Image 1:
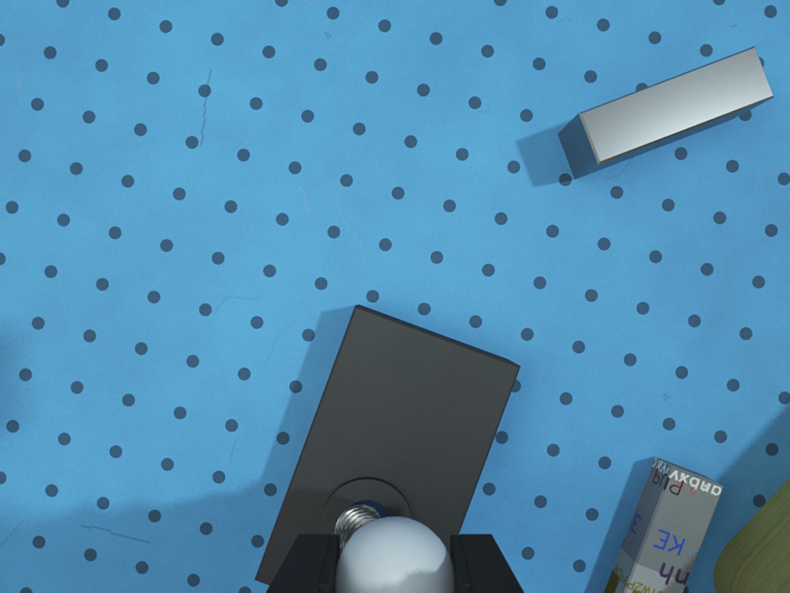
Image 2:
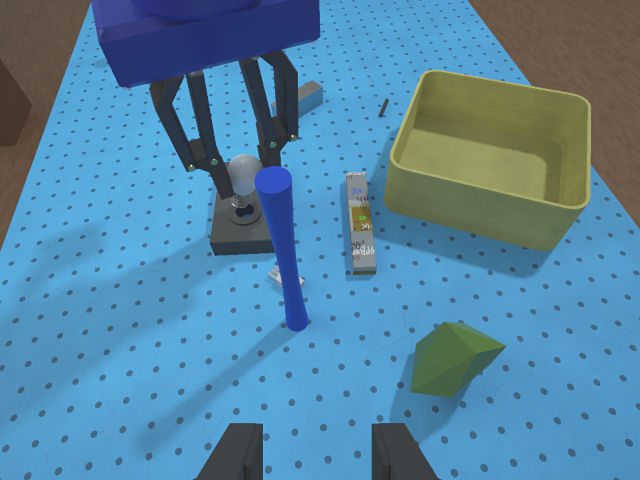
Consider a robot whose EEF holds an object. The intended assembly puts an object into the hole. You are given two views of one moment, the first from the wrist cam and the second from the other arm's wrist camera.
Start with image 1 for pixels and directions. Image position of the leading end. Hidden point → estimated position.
(357, 527)

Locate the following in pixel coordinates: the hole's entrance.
(366, 525)

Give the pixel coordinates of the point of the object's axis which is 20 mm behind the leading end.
(380, 560)

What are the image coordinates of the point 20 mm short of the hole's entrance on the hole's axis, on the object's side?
(362, 558)

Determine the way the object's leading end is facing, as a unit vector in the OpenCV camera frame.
[-0.34, 0.01, 0.94]

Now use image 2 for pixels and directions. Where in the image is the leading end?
(239, 202)

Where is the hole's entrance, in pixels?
(244, 210)

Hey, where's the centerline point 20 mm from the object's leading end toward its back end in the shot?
(243, 183)

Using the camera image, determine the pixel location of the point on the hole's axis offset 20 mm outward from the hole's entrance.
(240, 194)

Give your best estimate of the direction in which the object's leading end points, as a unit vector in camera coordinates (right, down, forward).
[-0.28, 0.67, 0.68]

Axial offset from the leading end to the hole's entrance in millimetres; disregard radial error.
8.1 mm

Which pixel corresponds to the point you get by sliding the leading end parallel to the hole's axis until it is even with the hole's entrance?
(241, 209)

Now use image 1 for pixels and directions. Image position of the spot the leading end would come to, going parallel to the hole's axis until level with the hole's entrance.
(359, 516)

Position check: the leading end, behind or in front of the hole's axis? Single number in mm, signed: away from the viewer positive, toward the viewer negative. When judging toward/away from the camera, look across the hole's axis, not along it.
-2.4

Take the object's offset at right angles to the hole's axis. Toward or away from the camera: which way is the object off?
Toward the camera

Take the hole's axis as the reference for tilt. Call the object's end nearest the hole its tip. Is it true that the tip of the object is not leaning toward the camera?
Yes

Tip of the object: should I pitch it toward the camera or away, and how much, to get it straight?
Toward, 4°

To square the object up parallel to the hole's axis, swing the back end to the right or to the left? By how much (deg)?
20 degrees left

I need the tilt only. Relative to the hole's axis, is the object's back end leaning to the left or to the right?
Right
